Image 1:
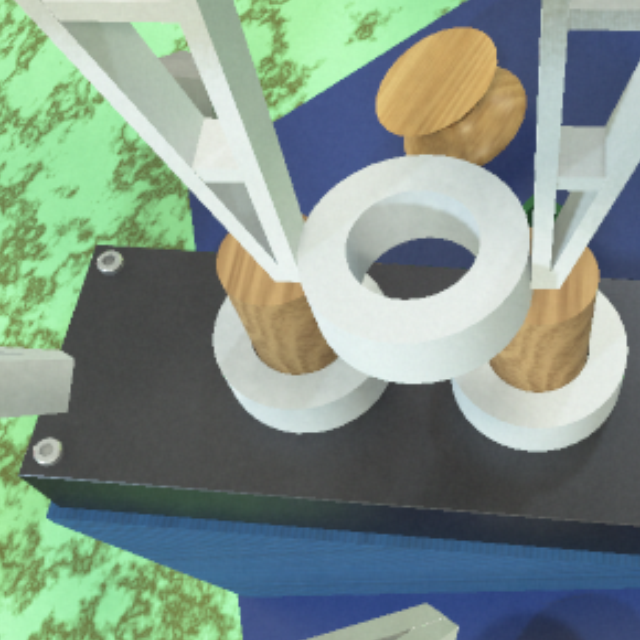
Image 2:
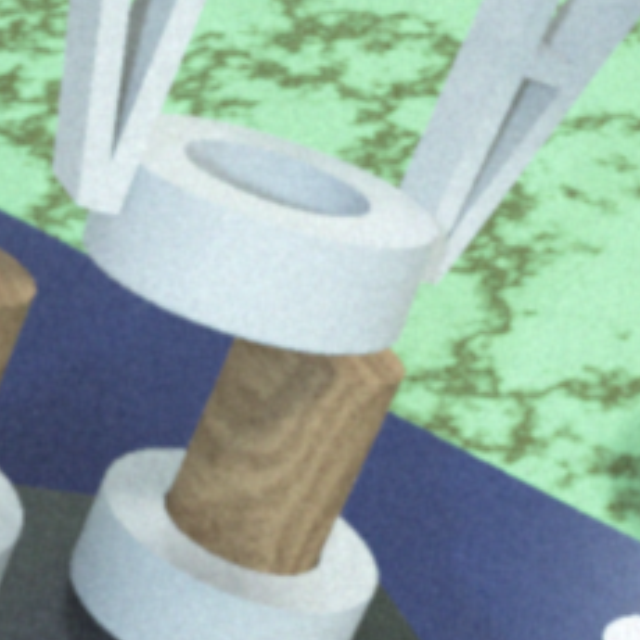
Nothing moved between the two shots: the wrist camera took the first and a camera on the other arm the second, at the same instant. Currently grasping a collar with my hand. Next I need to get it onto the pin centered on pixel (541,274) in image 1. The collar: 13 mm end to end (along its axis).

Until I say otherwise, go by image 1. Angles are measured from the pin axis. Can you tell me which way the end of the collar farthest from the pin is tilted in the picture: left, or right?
Left

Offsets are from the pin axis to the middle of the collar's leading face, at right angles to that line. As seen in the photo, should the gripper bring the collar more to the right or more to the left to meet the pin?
It should bring it more to the right.

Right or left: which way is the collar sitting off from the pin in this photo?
left

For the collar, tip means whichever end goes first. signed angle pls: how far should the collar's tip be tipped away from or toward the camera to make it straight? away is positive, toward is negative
+4°

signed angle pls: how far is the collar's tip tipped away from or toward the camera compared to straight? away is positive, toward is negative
-4°

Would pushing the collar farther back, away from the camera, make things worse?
No

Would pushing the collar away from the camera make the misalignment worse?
No
